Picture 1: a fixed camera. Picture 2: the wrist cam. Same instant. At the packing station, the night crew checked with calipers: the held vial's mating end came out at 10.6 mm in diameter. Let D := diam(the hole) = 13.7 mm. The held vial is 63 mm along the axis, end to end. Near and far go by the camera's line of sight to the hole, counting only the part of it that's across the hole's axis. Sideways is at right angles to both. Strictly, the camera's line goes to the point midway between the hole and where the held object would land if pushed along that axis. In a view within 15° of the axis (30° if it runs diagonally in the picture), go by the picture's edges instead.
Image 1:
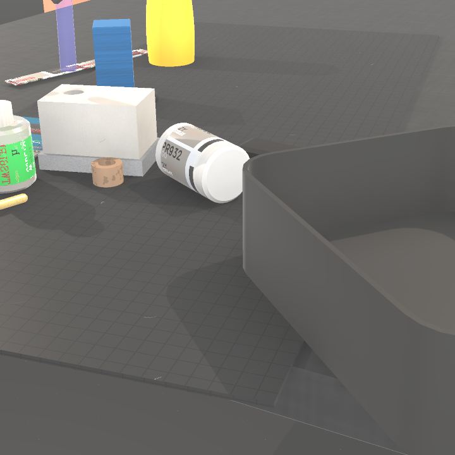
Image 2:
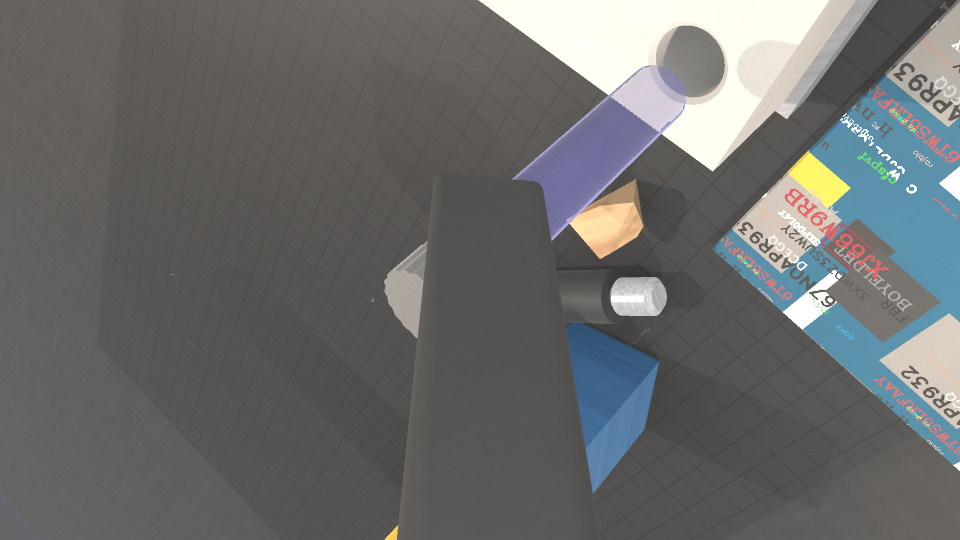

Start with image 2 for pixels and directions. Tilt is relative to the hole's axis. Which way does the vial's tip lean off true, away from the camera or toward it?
Toward
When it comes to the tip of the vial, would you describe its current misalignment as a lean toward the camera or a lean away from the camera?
Toward
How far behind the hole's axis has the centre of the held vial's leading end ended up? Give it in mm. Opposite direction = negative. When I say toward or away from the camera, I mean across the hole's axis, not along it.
-1.7
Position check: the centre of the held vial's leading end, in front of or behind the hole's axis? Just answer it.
In front
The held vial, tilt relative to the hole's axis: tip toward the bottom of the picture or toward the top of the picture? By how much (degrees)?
Up, 3 degrees
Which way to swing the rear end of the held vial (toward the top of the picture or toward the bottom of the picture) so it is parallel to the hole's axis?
Up
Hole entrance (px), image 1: [73, 91]
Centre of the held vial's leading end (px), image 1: [68, 70]
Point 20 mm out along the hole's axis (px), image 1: [70, 61]
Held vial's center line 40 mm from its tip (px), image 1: [64, 7]
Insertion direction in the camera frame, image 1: [0.01, 0.90, 0.43]
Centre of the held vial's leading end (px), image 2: [660, 91]
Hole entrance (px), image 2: [686, 64]
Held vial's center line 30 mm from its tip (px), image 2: [562, 181]
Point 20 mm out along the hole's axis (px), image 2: [633, 105]
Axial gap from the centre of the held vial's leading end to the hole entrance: 14.1 mm
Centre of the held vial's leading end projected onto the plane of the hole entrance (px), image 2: [696, 63]
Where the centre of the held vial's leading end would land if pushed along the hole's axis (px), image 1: [70, 91]
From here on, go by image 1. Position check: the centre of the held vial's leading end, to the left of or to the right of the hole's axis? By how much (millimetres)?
Left, 1.9 mm
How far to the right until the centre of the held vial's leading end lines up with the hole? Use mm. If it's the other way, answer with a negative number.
1.9
